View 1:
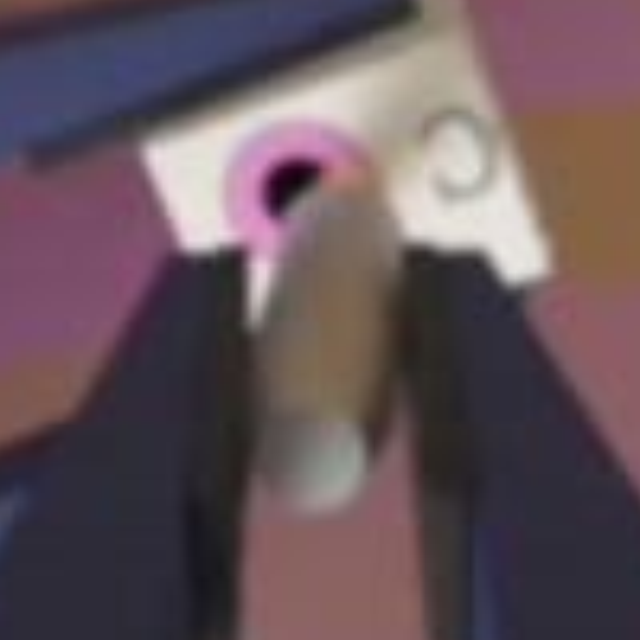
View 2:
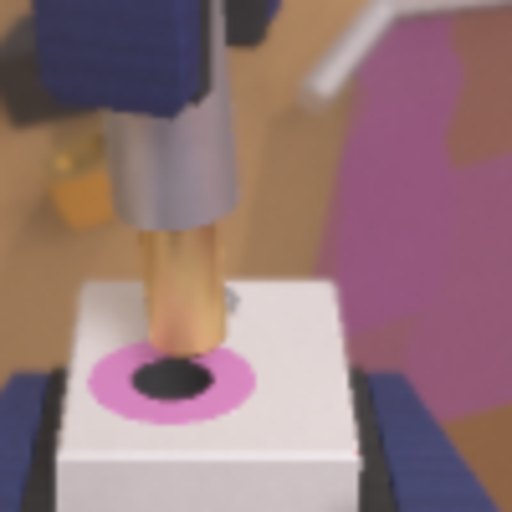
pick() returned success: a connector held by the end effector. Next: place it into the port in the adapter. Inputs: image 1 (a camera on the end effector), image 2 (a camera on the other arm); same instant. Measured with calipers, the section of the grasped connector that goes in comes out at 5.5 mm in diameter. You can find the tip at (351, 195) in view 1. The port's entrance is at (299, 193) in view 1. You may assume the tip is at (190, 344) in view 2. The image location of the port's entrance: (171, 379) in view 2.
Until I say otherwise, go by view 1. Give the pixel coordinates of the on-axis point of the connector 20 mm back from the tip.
(336, 294)

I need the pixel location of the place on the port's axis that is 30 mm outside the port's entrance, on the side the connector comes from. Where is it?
(296, 386)

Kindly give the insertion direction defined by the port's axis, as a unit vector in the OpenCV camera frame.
[-0.01, -0.19, 0.98]

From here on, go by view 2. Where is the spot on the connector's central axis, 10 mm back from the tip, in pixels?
(177, 214)

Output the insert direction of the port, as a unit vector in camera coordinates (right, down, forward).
[0.00, 0.95, 0.30]

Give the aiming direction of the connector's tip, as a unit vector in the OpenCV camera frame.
[0.08, 0.94, 0.34]

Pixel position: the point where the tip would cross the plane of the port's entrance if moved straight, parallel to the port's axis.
(190, 354)

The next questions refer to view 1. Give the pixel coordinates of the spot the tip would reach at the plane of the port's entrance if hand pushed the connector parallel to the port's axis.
(351, 191)

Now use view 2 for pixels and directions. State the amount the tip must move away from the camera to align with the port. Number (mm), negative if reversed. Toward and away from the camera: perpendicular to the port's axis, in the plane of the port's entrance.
-3

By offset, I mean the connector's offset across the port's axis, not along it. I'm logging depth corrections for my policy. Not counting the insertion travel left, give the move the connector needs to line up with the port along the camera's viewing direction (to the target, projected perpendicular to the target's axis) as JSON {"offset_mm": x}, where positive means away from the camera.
{"offset_mm": -3}

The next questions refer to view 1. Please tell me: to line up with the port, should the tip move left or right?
Left

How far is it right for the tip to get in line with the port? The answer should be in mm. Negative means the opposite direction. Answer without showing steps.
-4
